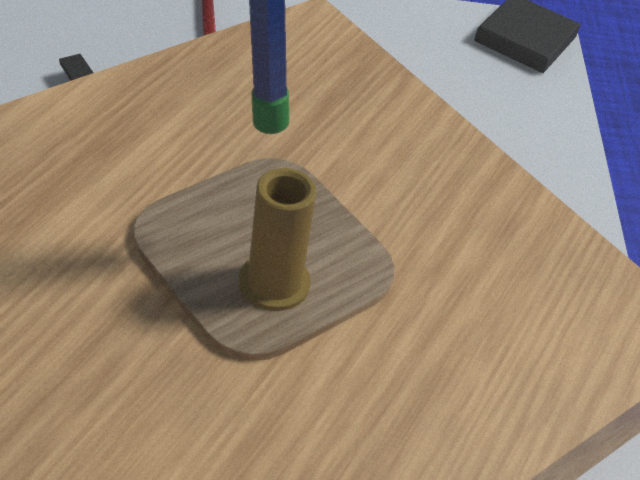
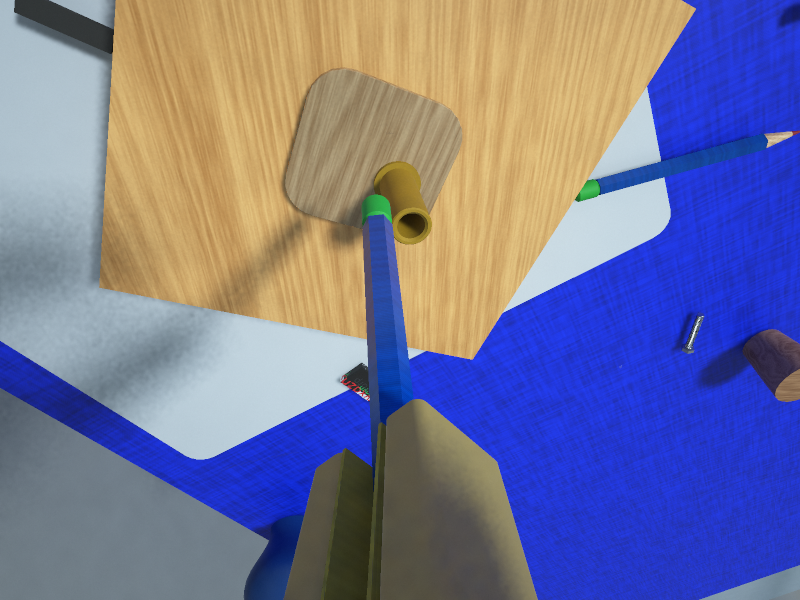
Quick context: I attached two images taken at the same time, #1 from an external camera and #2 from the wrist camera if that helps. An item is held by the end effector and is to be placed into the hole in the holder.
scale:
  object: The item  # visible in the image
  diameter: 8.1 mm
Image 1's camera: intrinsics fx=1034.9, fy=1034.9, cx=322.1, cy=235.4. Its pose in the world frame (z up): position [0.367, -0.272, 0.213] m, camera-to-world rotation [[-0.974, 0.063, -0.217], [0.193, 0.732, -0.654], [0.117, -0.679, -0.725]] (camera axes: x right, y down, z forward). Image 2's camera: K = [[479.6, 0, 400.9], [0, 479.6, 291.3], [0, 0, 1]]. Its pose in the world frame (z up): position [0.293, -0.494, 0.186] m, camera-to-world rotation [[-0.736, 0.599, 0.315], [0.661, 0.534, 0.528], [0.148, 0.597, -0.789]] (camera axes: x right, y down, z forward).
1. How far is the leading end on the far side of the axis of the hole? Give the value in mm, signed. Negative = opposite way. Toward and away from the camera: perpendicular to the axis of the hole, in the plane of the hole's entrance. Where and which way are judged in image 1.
14.5

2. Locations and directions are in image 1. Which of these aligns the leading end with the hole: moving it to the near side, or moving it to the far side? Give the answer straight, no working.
Near side

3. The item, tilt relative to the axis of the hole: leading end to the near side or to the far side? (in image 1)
Far side

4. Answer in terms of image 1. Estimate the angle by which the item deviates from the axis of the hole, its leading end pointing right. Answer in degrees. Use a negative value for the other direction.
6

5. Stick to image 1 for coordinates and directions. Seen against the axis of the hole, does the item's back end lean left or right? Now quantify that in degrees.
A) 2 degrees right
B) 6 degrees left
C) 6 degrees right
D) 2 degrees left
B
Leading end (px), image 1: [271, 124]
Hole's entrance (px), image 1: [286, 187]
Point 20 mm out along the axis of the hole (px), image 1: [296, 116]
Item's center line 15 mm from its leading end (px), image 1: [269, 72]
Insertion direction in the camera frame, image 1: [-0.12, 0.68, 0.72]
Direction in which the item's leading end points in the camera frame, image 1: [-0.01, 0.65, 0.76]
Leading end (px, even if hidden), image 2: [375, 205]
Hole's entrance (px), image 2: [411, 227]
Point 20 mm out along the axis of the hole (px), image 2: [423, 263]
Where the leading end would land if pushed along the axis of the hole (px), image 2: [374, 198]
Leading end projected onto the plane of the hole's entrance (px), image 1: [269, 139]
